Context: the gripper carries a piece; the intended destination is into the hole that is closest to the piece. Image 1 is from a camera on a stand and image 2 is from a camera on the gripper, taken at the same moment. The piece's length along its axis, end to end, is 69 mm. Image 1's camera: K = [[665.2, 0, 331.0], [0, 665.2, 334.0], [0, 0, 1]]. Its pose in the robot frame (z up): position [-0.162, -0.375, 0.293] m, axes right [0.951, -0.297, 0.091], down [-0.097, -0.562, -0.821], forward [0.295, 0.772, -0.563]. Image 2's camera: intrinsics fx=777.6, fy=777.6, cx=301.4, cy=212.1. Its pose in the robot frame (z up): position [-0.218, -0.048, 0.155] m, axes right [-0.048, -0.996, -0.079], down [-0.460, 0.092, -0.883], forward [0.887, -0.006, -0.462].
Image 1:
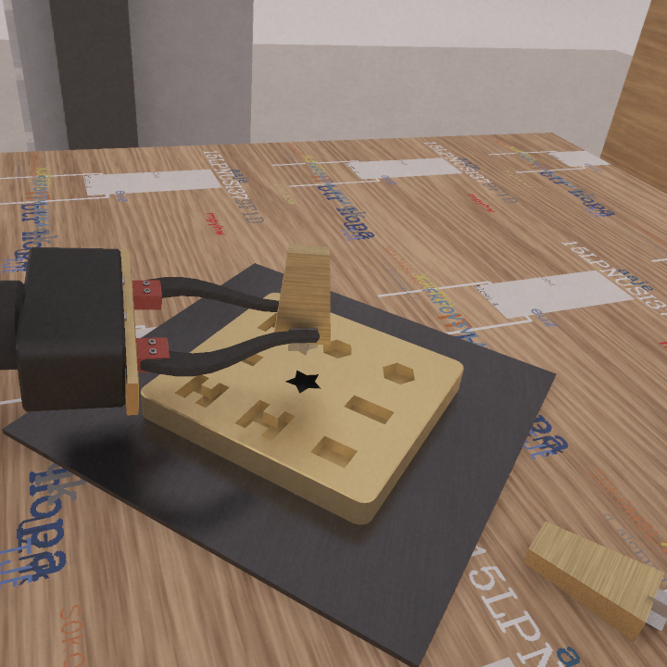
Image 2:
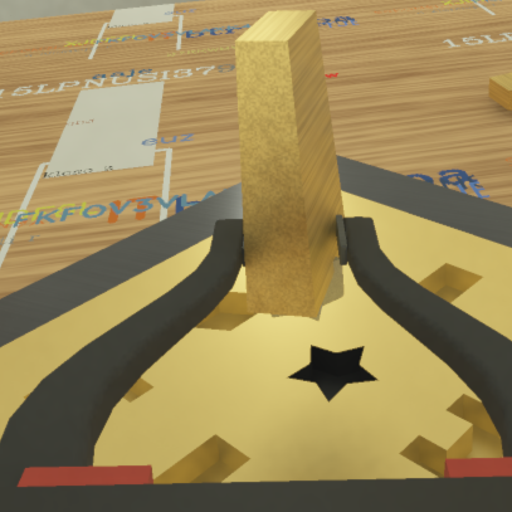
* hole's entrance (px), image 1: (304, 381)
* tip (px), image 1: (301, 346)
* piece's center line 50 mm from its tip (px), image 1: (306, 278)
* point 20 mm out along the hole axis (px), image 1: (306, 356)
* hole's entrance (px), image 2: (333, 369)
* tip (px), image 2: (303, 301)
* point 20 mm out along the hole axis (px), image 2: (328, 306)
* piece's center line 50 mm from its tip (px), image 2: (285, 111)
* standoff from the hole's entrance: 24 mm
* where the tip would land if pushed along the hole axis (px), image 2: (310, 375)
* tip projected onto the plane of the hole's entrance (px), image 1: (299, 375)

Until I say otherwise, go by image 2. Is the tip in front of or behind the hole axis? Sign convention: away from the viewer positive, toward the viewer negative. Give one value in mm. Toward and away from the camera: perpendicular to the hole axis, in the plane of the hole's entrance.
-2

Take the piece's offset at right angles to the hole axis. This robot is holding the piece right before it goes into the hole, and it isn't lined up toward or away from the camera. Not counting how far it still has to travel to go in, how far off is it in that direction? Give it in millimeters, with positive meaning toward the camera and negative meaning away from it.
+2 mm

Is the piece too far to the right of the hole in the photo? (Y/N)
N

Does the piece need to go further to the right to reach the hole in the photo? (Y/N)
Y

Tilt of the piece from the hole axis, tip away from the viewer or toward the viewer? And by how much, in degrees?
0.0°
